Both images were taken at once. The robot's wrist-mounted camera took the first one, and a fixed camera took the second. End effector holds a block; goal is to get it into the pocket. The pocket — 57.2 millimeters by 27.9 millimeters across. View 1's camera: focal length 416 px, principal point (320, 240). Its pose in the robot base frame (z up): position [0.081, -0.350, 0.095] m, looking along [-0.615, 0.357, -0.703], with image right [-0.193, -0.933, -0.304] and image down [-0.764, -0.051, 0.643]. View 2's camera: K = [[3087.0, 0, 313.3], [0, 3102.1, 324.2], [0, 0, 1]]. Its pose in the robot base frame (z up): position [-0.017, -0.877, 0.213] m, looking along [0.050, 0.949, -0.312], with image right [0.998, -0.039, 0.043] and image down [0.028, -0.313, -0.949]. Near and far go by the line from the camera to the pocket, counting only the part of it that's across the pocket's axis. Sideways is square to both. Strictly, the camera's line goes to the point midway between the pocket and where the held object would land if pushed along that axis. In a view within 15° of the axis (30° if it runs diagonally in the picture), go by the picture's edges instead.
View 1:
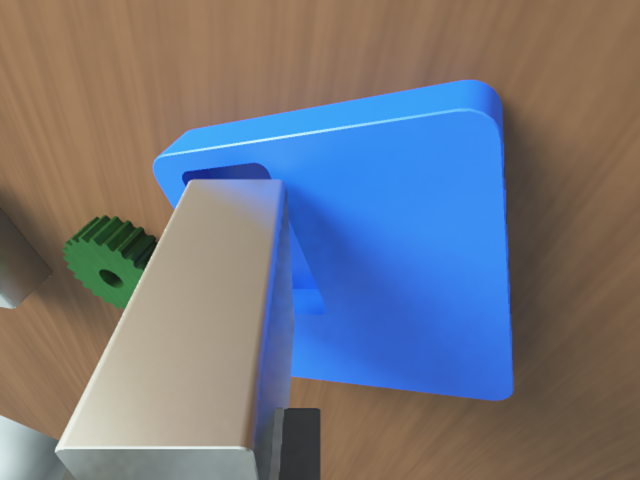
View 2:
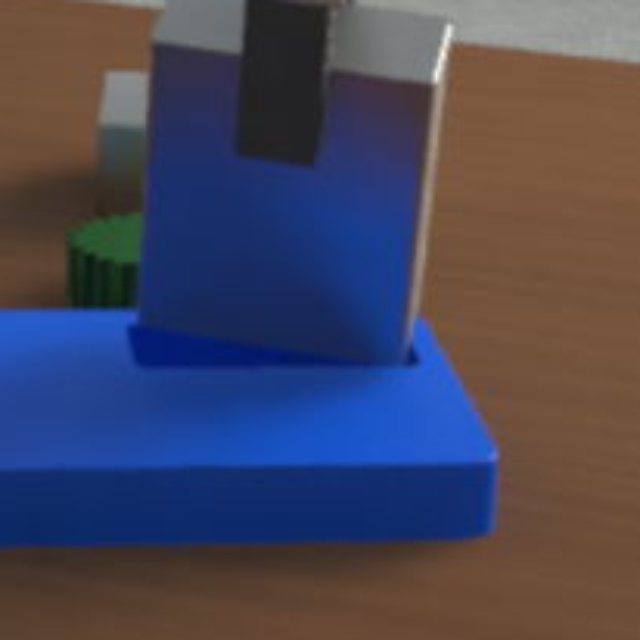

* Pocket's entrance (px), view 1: (259, 249)
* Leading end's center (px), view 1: (248, 262)
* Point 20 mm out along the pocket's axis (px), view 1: (229, 299)
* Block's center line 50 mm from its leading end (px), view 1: (212, 433)
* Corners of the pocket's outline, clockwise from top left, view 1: (177, 172), (264, 161), (329, 315), (256, 311)
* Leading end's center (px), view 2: (279, 311)
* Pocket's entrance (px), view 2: (271, 344)
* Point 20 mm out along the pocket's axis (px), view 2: (275, 249)
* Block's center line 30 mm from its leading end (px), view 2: (289, 187)
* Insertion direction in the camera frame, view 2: [-0.04, 0.95, 0.31]
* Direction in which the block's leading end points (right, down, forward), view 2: [-0.07, 0.80, 0.59]
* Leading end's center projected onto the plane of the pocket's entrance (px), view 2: (277, 344)
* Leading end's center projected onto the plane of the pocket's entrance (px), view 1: (258, 246)
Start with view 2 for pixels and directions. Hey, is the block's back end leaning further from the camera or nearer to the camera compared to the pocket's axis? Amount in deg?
Nearer, 18°
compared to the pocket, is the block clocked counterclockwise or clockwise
clockwise
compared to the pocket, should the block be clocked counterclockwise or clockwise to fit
counterclockwise
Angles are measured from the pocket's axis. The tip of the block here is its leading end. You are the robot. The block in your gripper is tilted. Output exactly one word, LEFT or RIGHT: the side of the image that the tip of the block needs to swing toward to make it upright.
RIGHT
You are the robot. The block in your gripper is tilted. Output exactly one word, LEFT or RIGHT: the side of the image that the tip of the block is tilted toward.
LEFT
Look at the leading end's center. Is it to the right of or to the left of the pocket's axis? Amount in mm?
Right, 1.3 mm
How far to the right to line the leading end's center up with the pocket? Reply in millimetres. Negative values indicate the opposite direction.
-1.3
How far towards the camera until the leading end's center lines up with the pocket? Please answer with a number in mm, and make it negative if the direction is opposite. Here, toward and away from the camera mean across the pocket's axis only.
0.2
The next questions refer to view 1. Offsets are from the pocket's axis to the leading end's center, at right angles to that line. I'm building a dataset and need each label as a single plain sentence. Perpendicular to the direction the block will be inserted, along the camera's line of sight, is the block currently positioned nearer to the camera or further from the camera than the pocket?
It is positioned nearer to the camera.
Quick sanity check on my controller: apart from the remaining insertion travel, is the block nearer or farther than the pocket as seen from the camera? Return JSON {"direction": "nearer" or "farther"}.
{"direction": "nearer"}
